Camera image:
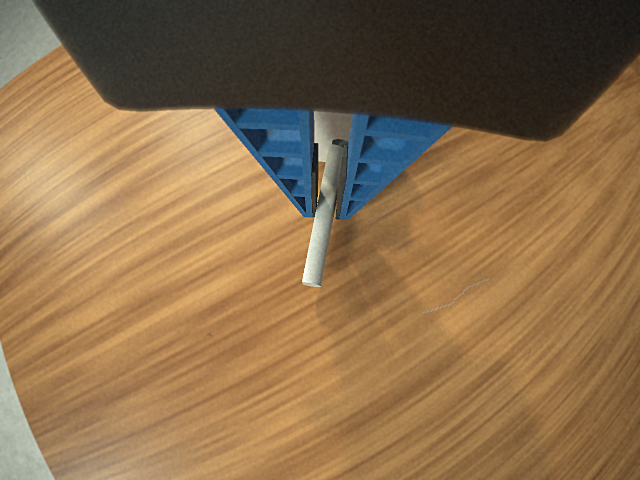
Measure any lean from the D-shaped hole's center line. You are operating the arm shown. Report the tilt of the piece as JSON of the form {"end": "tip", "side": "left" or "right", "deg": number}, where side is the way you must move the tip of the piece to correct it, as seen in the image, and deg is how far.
{"end": "tip", "side": "left", "deg": 6}
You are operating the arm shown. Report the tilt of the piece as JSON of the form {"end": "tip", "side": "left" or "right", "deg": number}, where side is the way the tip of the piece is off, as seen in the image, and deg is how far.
{"end": "tip", "side": "right", "deg": 6}
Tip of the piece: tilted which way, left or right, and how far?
6° to the right
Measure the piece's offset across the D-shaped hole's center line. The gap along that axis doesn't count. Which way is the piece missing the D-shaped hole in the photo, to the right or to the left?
It's missing it to the left.
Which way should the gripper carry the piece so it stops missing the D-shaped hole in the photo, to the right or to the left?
It should carry it to the right.
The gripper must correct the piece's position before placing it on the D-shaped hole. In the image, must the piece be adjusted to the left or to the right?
To the right
